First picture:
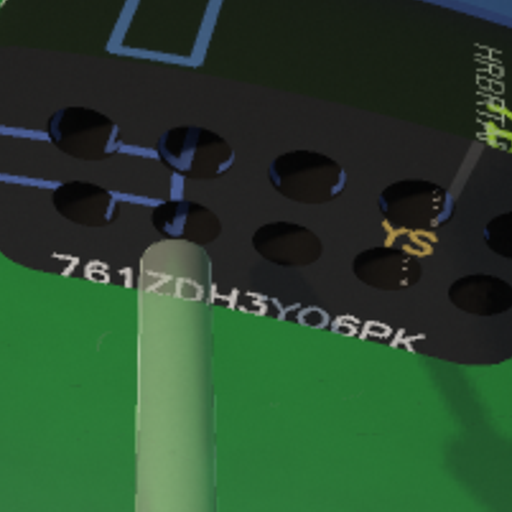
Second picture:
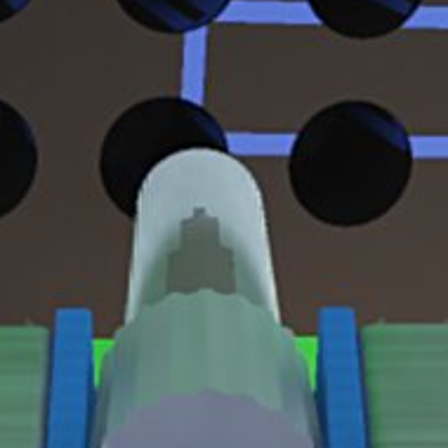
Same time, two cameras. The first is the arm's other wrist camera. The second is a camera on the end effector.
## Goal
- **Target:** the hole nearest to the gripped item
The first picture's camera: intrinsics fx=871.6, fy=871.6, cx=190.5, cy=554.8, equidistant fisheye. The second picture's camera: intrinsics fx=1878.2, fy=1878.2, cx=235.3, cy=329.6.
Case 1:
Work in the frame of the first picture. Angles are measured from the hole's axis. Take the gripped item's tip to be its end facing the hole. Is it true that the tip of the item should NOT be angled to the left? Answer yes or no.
yes

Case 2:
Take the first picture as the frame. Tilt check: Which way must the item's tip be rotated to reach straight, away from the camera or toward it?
The tip must be rotated 2° toward the camera.

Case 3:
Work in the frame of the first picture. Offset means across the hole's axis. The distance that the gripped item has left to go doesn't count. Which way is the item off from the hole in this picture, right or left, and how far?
Right, 1.2 mm

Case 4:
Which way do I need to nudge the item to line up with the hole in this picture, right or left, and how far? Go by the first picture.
Left, 1.2 mm

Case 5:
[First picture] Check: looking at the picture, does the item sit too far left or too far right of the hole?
Too far right
